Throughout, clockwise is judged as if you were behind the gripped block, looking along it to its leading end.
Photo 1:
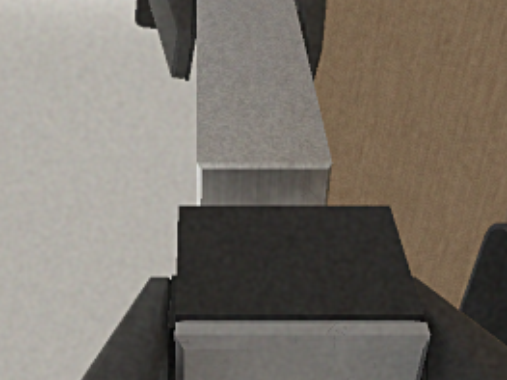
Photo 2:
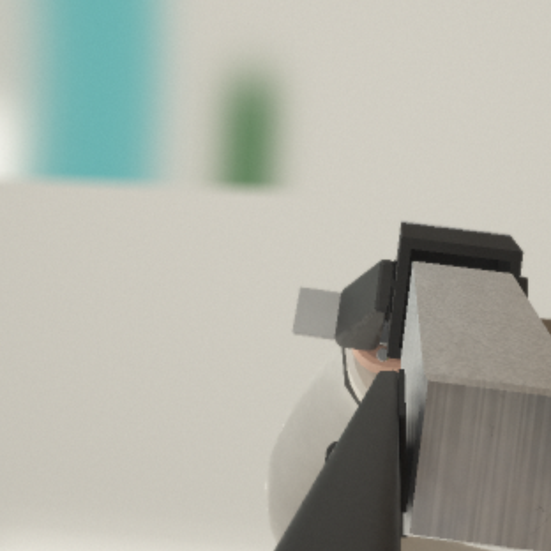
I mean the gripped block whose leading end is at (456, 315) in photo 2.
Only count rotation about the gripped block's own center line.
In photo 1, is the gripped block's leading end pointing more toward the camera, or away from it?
toward
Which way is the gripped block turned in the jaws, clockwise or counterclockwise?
clockwise
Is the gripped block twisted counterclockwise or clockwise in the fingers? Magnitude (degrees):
clockwise, 8°
